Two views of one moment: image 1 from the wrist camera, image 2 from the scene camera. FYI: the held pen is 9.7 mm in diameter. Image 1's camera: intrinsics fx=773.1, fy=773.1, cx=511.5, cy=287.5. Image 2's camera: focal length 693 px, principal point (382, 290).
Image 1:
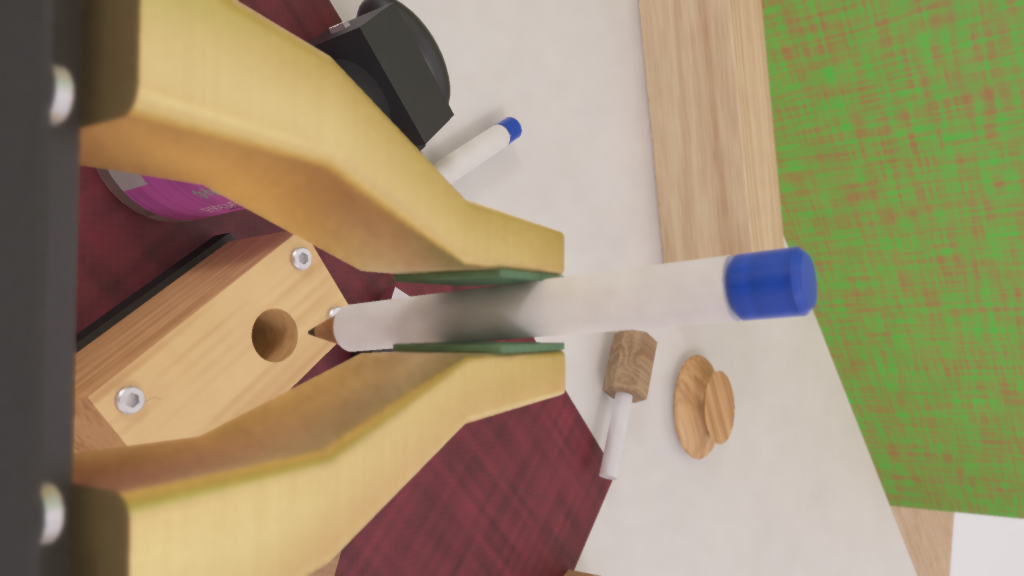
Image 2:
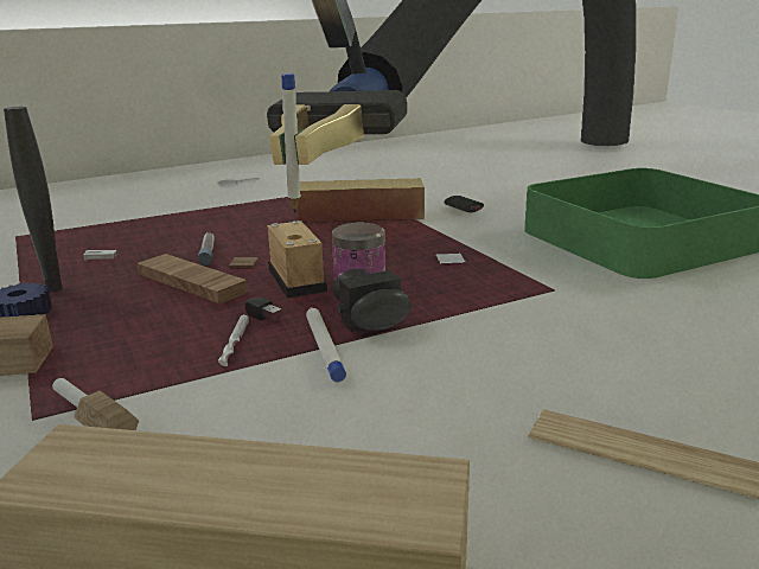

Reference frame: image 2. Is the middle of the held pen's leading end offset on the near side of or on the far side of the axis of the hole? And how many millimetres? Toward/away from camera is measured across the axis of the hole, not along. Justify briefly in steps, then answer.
Image 2: leading end at (294, 212), hole at (294, 237)
Image 1: leading end at (309, 332), hole at (275, 335)
Let g be the gap along the axis, d the offset away from image 2's camera, and s the offset to the right in image 2
s ≈ 1.9 mm
In image 2 it looks 19.1 mm out along the axis: 0.95 g + 0.31 d = 19.1
In image 1 it looks 7.1 mm out along the axis: 0.57 g - 0.76 d - 0.31 s = 7.1
Solving: g = 18.8 mm, d = 4.0 mm
Final answer: Far side, 4.0 mm
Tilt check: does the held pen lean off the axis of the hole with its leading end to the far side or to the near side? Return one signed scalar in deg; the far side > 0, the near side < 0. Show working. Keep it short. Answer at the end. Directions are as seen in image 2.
If it were straight, the held pen would be seen about 74° from end-on
It's seen about 71° from end-on
Its rear end leans 74 - 71 = 3° to the near side, so its leading end points to the far side
Final answer: 3
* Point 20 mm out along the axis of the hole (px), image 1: (329, 332)
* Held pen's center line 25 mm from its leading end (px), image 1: (392, 323)
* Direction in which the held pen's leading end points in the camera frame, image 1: [-0.81, 0.10, 0.58]
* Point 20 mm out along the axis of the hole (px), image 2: (292, 212)
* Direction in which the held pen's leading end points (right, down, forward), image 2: [-0.01, 0.90, 0.43]
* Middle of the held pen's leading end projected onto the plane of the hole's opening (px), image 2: (296, 235)
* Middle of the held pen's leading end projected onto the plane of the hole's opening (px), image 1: (258, 334)
